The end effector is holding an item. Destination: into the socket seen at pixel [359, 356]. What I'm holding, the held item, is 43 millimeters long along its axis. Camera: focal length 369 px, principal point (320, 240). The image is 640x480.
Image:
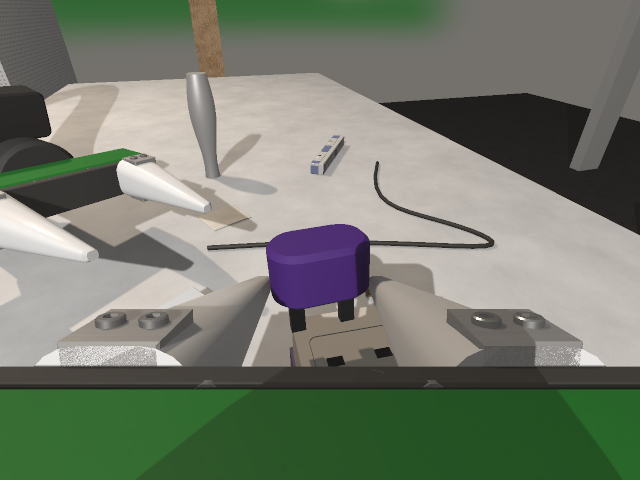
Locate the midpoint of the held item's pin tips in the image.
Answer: (322, 324)
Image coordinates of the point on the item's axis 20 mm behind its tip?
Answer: (320, 286)
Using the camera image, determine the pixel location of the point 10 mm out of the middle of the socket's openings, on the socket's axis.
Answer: (361, 341)
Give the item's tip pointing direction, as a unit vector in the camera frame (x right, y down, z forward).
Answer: [0.05, 0.89, 0.46]
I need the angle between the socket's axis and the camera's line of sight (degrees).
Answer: 41
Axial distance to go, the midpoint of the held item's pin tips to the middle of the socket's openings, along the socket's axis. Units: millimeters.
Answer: 11.3 mm
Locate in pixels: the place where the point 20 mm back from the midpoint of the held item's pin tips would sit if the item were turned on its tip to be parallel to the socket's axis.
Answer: (322, 289)
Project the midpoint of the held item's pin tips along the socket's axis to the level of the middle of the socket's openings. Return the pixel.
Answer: (322, 341)
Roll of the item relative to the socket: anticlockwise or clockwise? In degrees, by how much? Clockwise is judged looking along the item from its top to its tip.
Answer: 2° anticlockwise
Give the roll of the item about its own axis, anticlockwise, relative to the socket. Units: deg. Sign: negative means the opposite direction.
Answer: +2
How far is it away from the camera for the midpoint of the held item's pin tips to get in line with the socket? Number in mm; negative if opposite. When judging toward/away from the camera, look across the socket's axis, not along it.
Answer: -7.3
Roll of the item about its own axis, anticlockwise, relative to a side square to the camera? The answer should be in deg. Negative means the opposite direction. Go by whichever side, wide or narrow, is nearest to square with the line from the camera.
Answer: +13
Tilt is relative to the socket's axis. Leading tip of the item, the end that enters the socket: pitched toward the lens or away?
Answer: Toward the lens
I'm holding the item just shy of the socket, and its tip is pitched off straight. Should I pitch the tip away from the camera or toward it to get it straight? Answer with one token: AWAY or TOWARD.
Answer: AWAY
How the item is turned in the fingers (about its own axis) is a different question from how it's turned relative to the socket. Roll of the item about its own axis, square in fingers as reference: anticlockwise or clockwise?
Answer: anticlockwise
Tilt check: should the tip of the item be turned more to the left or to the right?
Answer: left
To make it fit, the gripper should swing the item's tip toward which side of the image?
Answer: Left
